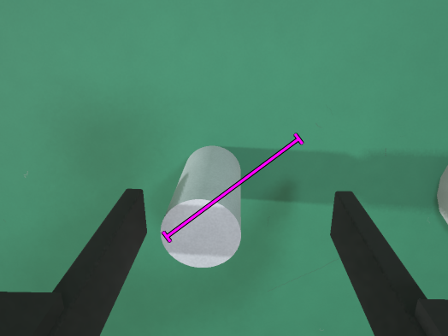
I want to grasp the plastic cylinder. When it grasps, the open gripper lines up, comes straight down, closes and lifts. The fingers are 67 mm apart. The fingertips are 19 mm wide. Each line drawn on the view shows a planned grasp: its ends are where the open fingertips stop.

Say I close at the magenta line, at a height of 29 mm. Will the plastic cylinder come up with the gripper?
Yes.
